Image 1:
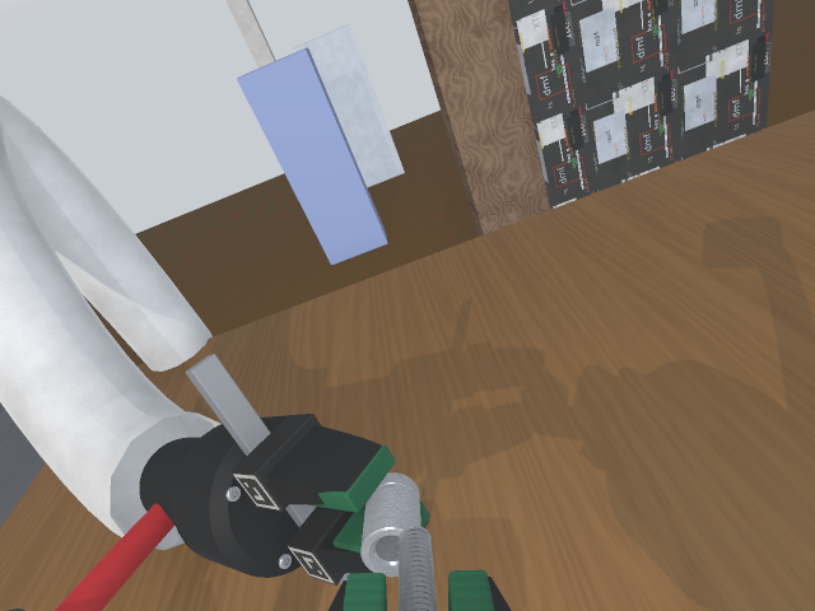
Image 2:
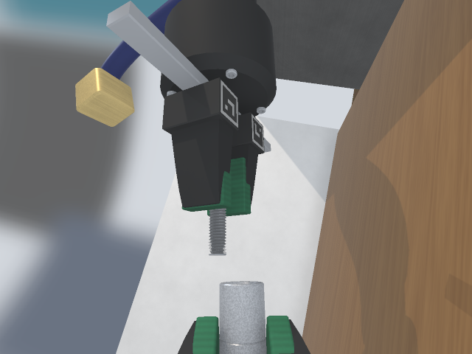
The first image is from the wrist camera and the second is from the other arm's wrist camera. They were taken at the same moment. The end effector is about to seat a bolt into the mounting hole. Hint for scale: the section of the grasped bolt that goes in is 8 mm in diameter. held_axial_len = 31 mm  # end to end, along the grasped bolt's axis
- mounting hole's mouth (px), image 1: [391, 553]
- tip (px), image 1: [415, 538]
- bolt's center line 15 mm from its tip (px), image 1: [417, 592]
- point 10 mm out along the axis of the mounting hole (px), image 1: [390, 585]
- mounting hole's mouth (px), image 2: [241, 282]
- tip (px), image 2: [217, 255]
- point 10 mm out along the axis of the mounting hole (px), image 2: [241, 255]
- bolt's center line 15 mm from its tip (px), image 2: [217, 220]
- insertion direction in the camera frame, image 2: [0.01, 0.96, -0.30]
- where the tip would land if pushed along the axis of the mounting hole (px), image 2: [217, 280]
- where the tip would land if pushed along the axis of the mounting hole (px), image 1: [414, 508]

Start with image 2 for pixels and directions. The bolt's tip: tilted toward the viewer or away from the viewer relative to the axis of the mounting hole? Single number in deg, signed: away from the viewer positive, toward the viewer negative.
0

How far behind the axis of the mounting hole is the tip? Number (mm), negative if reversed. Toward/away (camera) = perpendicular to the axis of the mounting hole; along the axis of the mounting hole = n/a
+13

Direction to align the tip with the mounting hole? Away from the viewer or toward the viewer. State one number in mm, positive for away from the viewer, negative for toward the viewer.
-13

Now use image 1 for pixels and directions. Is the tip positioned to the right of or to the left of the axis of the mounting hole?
right

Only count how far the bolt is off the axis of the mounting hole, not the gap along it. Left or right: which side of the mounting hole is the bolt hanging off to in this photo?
right
